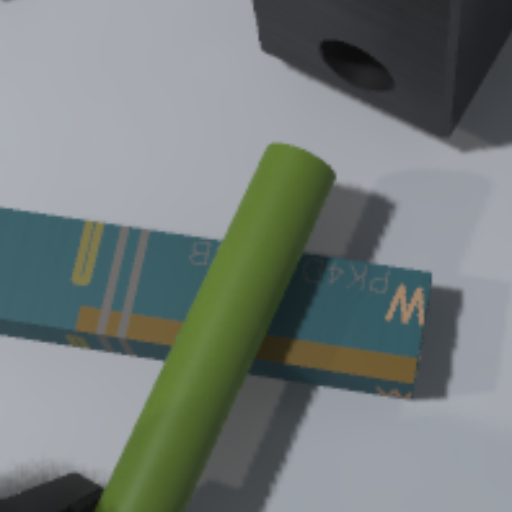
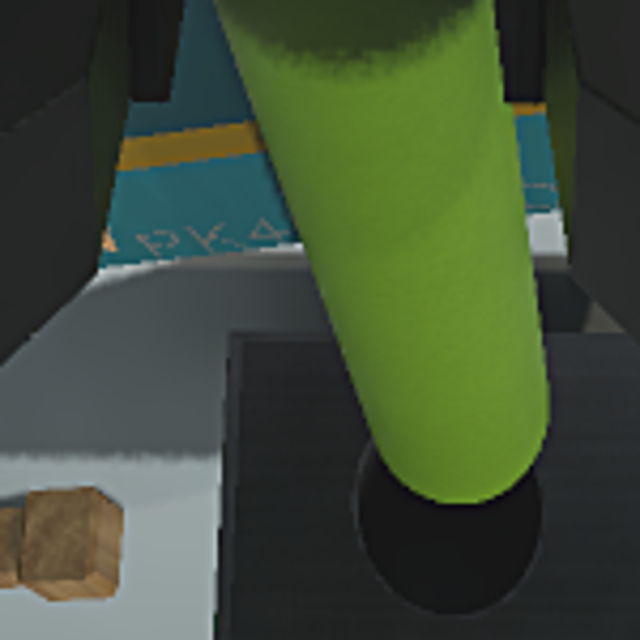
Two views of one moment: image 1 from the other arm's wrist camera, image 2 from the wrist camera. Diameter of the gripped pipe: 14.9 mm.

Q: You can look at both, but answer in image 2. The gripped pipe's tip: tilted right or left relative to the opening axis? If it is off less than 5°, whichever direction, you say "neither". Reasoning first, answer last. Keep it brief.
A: Tip at (457, 398)
50 mm back along its center line: (397, 150)
If it were straight, that would be at (489, 148)
The difference has a component of 91.4 px left
At about 16.09 px/mm, that's 91.4 / 16.09 = 5.7 mm
Its rear end leans asin(5.7 / 50) = 7° that way, so its tip points right
Final answer: Right
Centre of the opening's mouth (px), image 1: (356, 67)
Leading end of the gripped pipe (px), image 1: (301, 163)
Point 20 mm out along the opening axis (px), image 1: (306, 148)
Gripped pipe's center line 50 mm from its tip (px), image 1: (195, 392)
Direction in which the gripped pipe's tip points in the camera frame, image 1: [0.39, -0.88, 0.29]
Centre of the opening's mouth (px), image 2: (449, 503)
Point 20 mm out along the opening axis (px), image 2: (458, 437)
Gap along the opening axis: 22.5 mm
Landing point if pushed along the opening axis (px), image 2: (447, 476)
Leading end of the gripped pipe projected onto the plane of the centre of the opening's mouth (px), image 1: (356, 72)

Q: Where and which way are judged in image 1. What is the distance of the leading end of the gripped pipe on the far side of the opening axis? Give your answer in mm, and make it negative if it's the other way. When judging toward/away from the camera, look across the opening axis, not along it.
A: 2.0

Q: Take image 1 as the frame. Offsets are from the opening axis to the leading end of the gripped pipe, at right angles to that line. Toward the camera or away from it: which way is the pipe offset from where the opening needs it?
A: Away
